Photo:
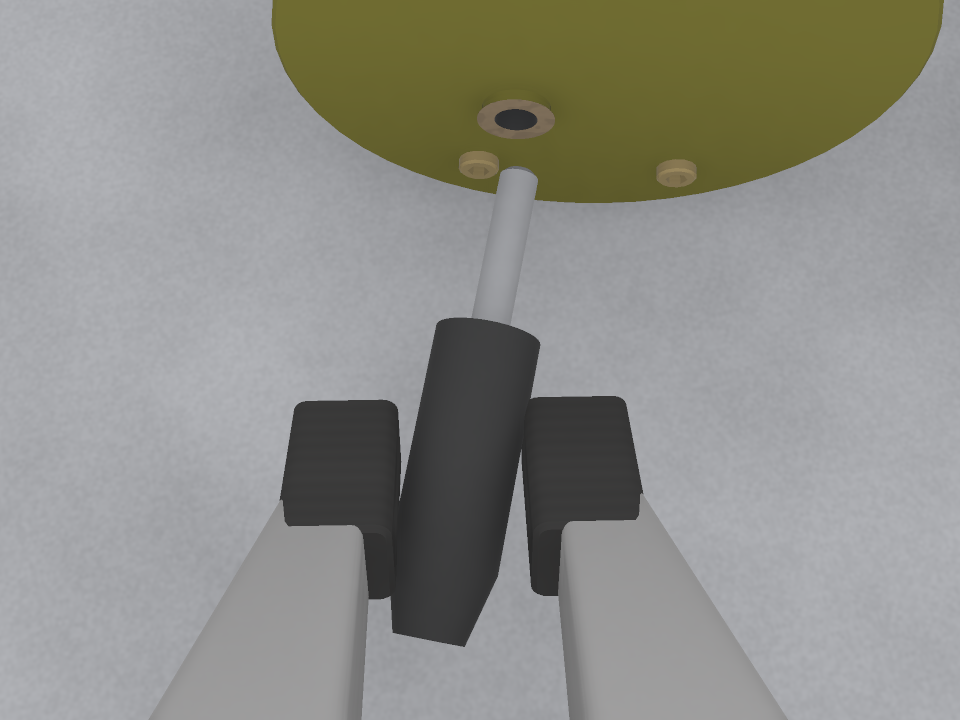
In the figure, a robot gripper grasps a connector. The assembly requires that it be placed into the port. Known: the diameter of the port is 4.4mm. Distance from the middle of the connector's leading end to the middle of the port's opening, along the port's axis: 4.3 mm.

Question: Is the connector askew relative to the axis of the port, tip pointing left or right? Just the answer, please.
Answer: Right
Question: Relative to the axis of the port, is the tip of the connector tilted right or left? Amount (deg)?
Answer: Right, 8 degrees
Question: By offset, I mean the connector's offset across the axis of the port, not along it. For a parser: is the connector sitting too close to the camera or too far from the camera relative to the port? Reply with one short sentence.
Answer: It is too far from the camera.
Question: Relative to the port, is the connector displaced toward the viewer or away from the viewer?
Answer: Away from the viewer
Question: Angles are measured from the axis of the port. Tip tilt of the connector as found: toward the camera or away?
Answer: As found, the tip is tilted 3° toward the camera.
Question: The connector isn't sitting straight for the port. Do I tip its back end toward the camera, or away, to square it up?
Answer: Toward
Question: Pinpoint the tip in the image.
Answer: [520, 172]
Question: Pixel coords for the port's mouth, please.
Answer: [515, 119]
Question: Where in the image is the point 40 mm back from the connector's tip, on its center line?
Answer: [445, 553]
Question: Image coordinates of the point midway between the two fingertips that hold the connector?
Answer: [460, 432]
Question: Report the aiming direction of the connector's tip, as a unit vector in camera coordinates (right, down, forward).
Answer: [0.19, -0.95, 0.24]
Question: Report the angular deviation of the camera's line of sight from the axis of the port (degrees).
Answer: 61 degrees
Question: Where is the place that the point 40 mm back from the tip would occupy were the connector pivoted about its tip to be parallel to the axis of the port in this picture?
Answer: [506, 558]
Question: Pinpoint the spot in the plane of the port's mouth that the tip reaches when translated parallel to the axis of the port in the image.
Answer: [521, 135]
